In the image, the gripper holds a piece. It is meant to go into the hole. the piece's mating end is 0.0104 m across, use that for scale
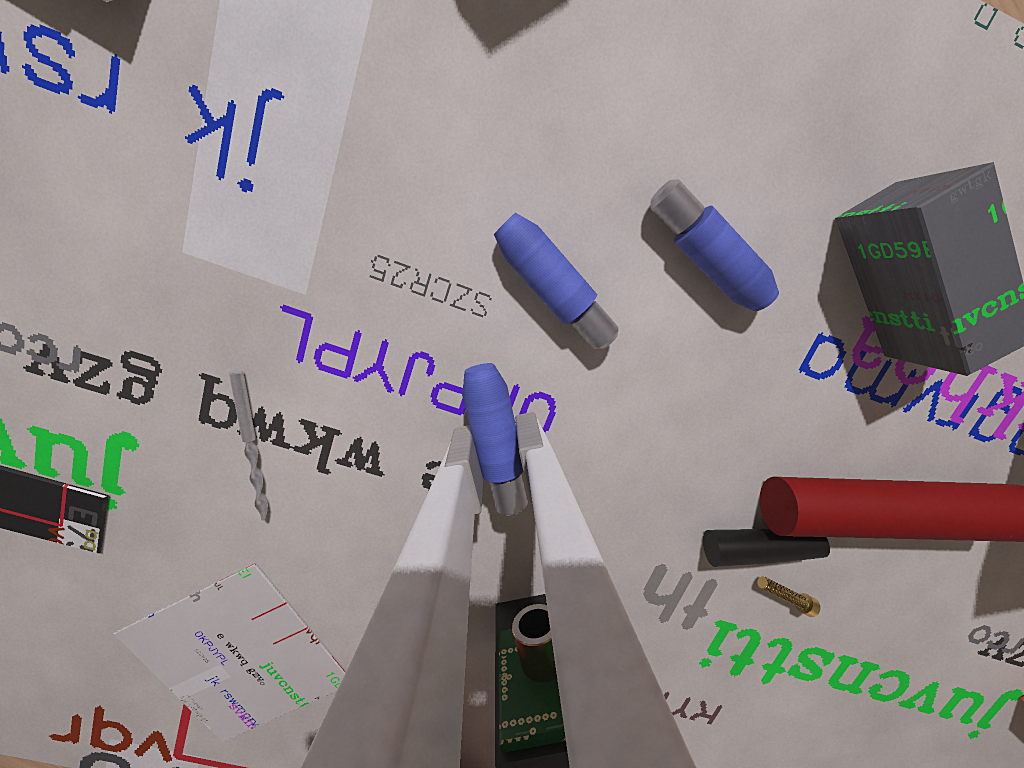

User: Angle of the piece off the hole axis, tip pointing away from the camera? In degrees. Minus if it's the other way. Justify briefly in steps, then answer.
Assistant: Tip at [512, 509]
30 mm back along its center line: [492, 424]
If it were straight, that would be at [492, 424]
The difference has a component of 0.0 px away from the camera
At about 1.18 px/mm, that's 0.0 / 1.18 = 0.0 mm
Its back end leans asin(0.0 / 30) = 0° that way
Answer: 0

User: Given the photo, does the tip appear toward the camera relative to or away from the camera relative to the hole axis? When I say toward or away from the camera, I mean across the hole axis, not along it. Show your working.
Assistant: Tip at [512, 509], hole at [535, 623]
Gap along the axis ≈ 33.3 mm
Pushed straight in, it lands at [532, 592]
Its miss has a component of 30.7 px away from the camera
Scale that way ≈ 2.37 px/mm
Offset = 30.7 / 2.37 = 13.0 mm
Answer: away
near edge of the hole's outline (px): [539, 637]
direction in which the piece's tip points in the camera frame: [0.20, 0.94, 0.28]
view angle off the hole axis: 44°
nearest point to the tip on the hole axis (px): [514, 534]
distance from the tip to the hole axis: 13.0 mm
